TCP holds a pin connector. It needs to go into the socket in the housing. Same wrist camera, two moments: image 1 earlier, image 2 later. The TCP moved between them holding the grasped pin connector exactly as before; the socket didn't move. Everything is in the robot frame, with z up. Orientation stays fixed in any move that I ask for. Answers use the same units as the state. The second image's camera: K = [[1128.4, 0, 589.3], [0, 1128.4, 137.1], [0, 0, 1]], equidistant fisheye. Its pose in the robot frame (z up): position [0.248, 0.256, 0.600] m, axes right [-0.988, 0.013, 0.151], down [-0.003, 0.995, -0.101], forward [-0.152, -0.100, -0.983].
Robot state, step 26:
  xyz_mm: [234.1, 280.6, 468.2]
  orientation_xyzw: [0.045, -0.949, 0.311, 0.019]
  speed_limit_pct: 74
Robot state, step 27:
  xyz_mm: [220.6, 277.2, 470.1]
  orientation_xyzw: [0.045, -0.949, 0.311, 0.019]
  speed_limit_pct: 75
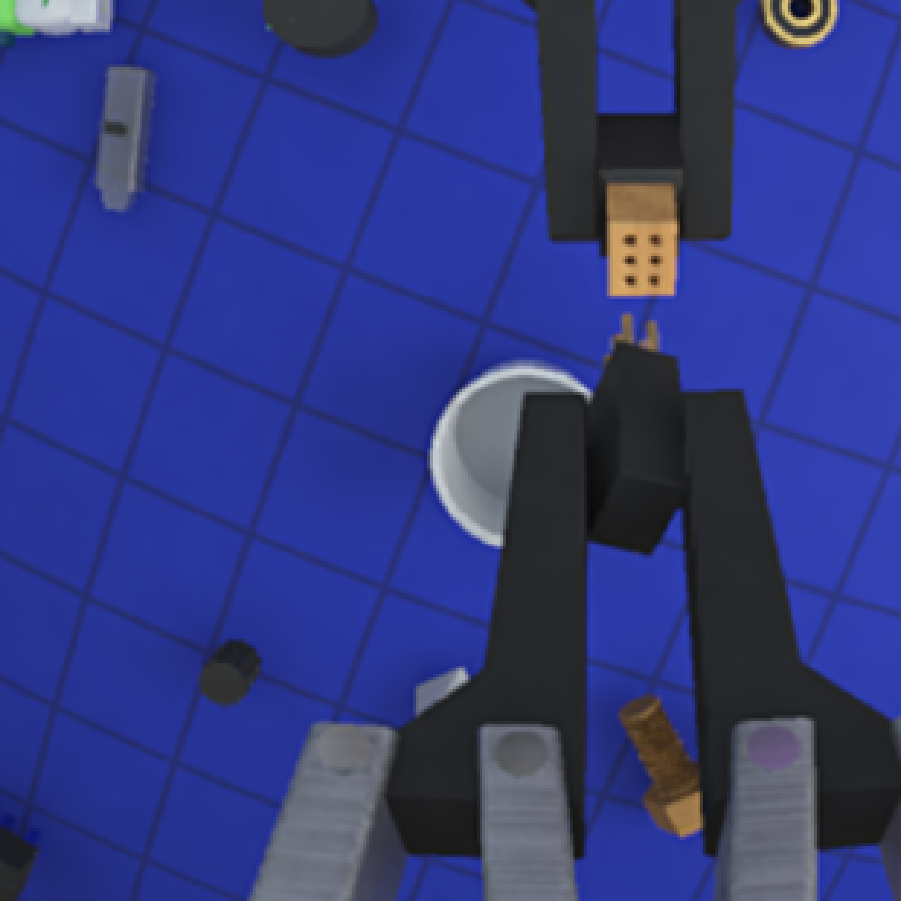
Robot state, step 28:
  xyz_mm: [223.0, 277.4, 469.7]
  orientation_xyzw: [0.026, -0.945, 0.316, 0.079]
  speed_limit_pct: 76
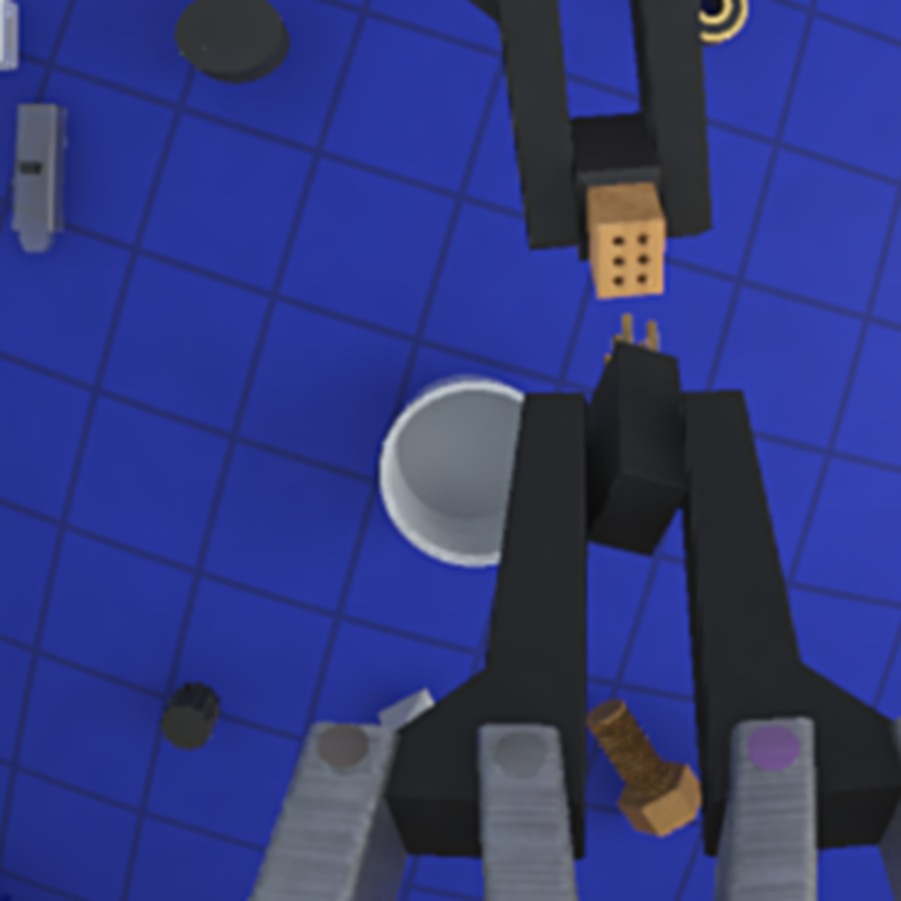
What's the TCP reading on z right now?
469.7
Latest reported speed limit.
76%
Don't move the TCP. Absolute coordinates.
[223.0, 277.4, 469.7]
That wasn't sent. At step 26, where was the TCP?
[234.1, 280.6, 468.2]
